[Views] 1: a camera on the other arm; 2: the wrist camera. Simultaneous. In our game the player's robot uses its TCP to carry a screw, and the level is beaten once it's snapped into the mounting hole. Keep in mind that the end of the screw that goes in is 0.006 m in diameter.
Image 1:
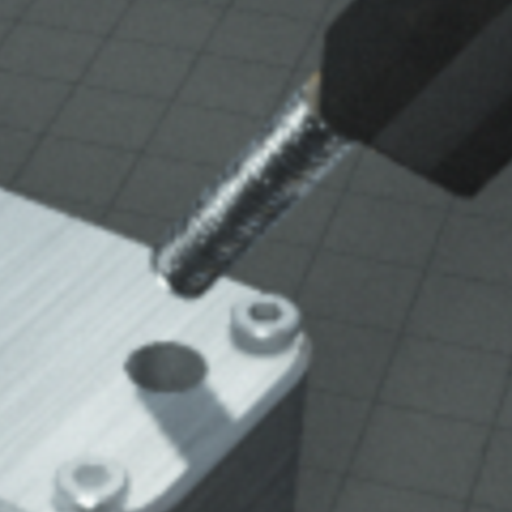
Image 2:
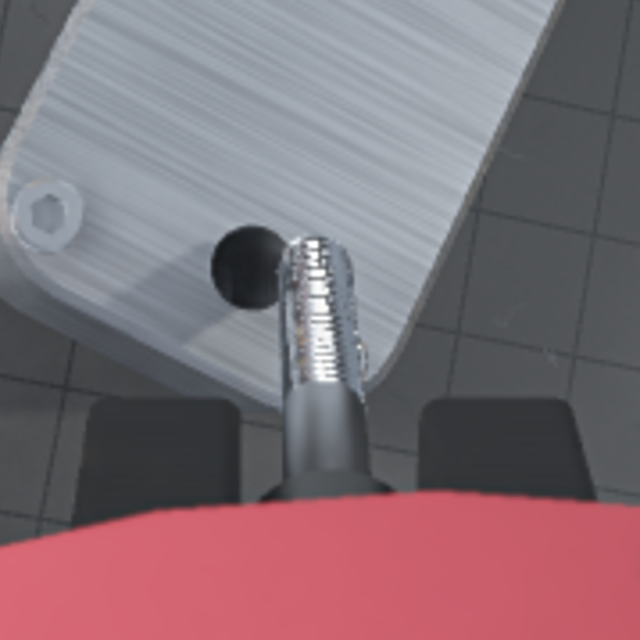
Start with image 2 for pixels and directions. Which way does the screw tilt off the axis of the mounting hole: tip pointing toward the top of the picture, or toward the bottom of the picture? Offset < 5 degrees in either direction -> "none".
Up
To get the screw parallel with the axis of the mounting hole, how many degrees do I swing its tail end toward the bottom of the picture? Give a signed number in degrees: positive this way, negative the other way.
-31
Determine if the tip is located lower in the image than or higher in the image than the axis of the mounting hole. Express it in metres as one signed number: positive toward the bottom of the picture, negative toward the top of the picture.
+0.0003
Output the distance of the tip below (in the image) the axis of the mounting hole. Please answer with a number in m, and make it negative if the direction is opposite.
+0.0003
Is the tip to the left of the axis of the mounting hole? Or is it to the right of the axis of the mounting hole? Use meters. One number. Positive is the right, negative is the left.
+0.0036
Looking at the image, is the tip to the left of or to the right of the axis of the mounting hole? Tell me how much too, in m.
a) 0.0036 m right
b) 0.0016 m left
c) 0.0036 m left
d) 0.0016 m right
a
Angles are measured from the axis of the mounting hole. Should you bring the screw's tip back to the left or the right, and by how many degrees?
The left, 10°
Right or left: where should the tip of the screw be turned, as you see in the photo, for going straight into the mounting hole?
left
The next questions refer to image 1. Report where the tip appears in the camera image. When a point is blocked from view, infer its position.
(178, 272)
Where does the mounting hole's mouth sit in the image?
(166, 367)
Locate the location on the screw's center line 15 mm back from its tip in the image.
(279, 167)
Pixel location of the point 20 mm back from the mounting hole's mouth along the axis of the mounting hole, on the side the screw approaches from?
(175, 163)
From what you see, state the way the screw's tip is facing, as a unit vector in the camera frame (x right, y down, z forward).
[-0.48, 0.42, 0.77]
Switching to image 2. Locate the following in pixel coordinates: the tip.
(315, 266)
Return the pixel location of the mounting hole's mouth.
(252, 267)
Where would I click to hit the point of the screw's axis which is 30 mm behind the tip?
(327, 474)
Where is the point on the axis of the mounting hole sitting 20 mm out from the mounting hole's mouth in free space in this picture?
(308, 249)
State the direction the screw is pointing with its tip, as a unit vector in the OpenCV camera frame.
[0.00, -0.44, 0.90]
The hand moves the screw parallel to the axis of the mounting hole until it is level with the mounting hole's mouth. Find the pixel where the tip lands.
(294, 272)
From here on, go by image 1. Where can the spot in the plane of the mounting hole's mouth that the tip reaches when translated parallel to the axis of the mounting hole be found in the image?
(174, 342)
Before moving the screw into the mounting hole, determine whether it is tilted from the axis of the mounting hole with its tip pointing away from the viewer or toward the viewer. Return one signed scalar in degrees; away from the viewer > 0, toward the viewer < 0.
+15
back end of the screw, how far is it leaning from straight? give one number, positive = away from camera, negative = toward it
-15°
